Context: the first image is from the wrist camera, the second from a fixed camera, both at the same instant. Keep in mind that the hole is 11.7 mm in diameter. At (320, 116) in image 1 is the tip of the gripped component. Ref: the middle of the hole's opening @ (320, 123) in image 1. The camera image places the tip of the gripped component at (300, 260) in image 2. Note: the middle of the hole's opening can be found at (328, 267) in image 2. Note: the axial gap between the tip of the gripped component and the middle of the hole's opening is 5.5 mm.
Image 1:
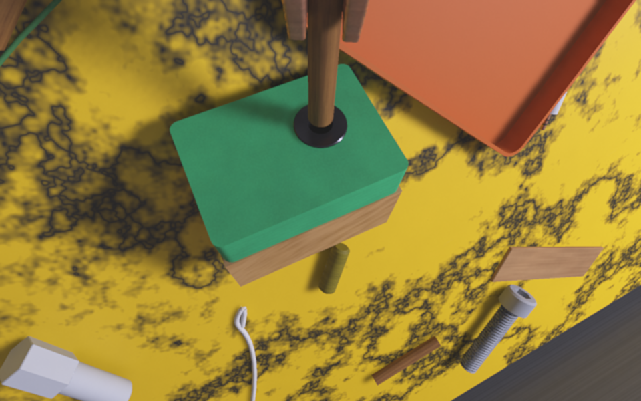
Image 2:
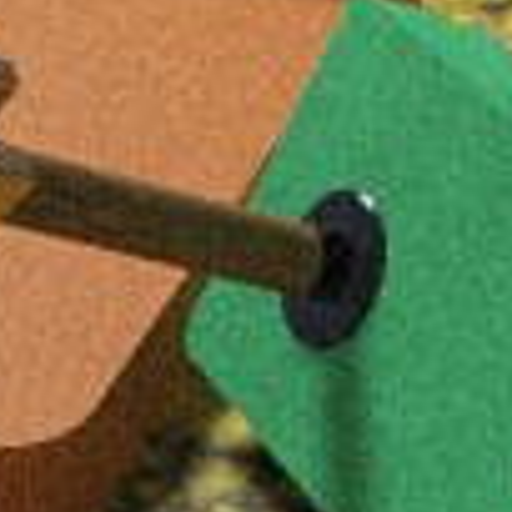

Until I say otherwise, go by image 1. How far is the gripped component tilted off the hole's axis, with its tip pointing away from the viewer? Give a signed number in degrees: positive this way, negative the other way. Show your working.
If it were straight, the gripped component would be seen about 35° from end-on
It's seen about 36° from end-on
Its tail end leans 36 - 35 = 1° away from the viewer, so its tip points toward the viewer
Final answer: -1
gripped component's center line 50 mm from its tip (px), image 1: (324, 29)
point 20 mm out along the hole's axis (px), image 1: (321, 96)
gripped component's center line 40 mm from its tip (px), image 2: (82, 204)
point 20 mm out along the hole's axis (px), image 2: (224, 239)
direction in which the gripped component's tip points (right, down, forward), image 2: [0.77, 0.23, 0.60]
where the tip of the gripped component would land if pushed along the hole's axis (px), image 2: (328, 268)
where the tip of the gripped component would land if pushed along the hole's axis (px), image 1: (320, 123)
